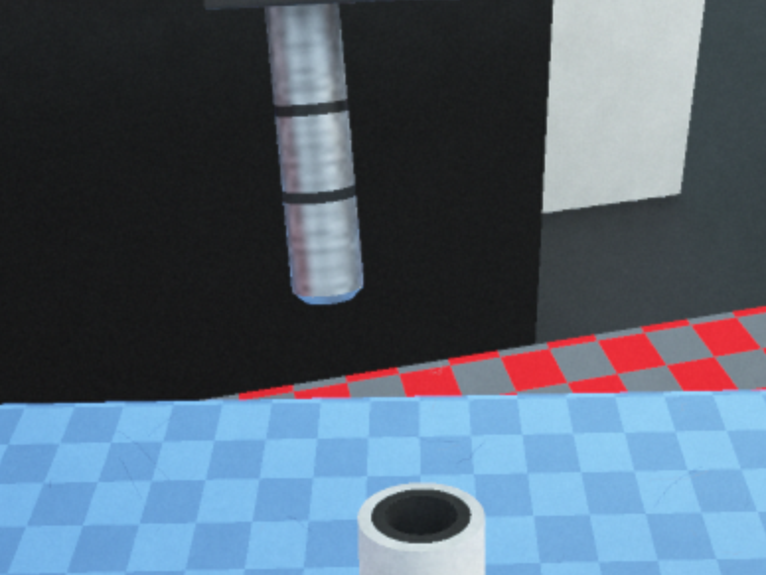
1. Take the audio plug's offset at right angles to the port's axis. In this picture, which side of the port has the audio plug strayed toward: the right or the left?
It has strayed toward the left.

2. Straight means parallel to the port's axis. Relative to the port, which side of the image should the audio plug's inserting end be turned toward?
Left

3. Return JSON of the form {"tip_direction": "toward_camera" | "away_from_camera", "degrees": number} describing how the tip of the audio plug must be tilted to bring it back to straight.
{"tip_direction": "away_from_camera", "degrees": 4.3}

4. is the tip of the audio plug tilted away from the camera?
no
